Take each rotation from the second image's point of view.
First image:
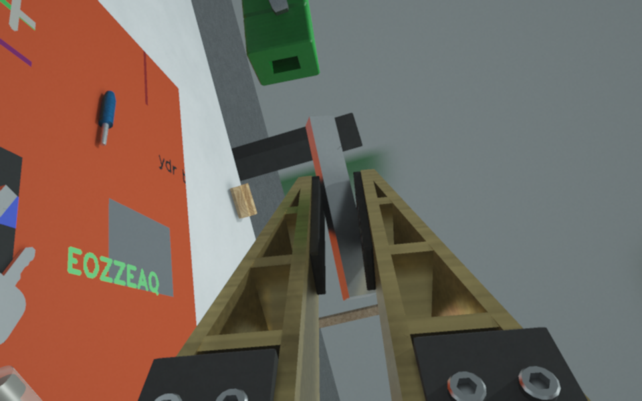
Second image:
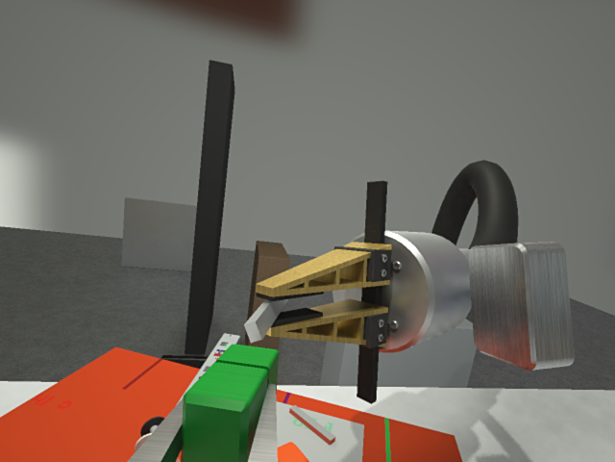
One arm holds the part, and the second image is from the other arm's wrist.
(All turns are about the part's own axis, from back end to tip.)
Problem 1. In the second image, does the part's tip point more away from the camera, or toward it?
Toward
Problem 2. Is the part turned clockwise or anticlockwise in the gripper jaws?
Anticlockwise
